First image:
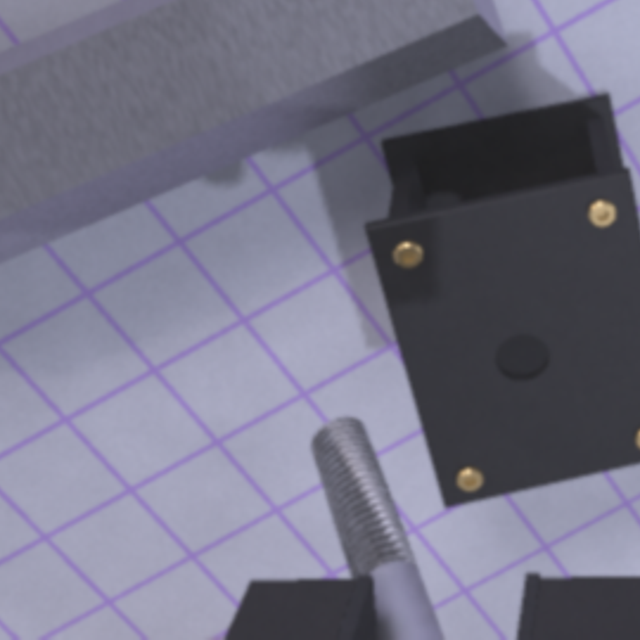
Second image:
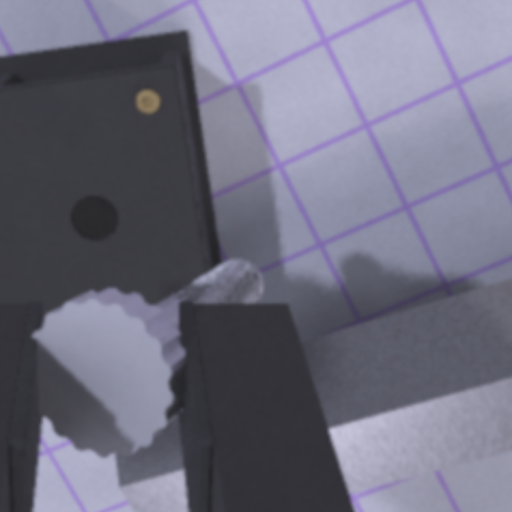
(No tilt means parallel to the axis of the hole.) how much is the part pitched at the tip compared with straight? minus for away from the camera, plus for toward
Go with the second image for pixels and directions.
-5°
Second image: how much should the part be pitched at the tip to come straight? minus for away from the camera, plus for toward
+5°
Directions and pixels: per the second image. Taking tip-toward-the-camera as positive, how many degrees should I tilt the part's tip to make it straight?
5 degrees
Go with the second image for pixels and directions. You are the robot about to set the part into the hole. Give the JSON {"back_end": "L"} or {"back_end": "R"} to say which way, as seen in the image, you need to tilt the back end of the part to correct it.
{"back_end": "R"}
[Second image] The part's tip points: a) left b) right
b
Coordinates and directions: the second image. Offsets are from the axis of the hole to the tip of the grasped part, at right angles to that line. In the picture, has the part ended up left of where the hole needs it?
No
